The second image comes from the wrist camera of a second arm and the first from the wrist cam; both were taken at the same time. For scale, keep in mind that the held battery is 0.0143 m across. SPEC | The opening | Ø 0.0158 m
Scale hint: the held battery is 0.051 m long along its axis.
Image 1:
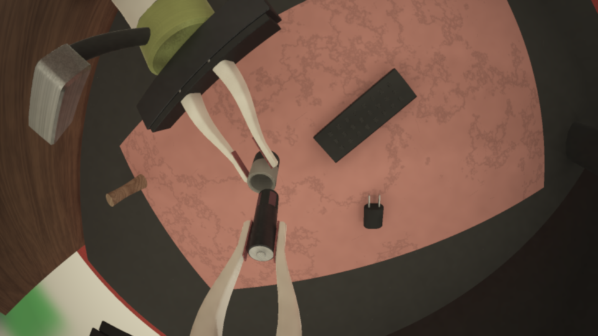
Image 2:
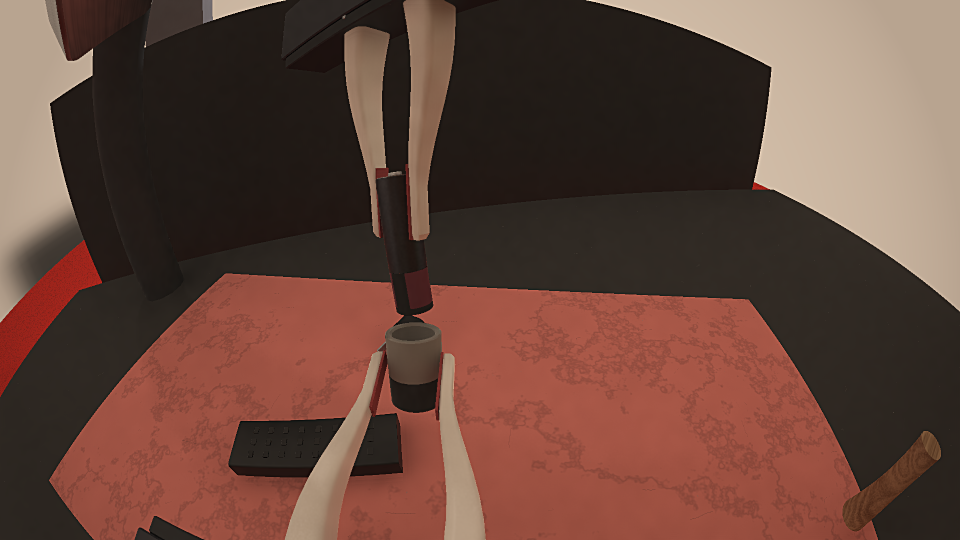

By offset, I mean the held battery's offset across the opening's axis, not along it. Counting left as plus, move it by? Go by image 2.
1.1 mm

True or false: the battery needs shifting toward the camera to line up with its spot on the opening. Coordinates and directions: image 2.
True

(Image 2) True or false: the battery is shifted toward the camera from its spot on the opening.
False

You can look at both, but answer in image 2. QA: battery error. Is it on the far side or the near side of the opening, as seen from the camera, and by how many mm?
Far side, 8.6 mm

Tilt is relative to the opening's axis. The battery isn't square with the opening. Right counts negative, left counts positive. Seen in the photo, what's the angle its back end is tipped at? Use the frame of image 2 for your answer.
7°

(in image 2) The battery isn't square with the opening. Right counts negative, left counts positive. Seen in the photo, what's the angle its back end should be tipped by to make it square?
-7°

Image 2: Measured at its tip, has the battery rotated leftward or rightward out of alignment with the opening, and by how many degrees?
Rightward, 7°

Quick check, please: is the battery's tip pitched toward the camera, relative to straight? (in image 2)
No

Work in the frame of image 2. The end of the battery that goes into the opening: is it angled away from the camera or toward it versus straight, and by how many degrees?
Away from the camera, 3°
